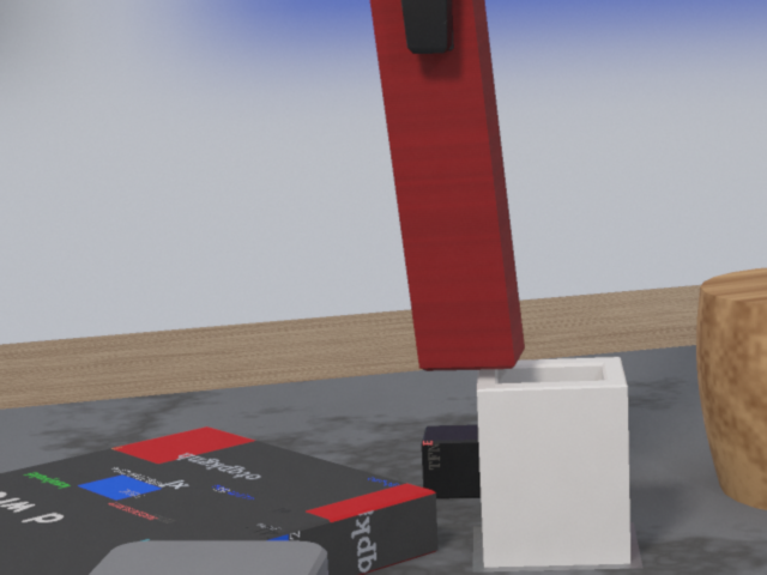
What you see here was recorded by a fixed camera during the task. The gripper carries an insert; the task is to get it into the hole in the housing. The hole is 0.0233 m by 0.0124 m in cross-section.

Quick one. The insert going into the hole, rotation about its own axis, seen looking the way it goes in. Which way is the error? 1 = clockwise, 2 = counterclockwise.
1
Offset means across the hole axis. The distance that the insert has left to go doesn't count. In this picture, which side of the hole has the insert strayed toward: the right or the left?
It has strayed toward the left.
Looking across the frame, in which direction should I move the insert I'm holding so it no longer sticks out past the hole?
To the right.
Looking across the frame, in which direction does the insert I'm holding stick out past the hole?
To the left.
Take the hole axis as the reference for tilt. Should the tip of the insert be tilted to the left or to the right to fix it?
The tip should be tilted to the left.
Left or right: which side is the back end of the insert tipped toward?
Left
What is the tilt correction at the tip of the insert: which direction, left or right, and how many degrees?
Left, 4°
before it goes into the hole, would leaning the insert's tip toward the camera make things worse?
no
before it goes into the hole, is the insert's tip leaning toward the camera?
no
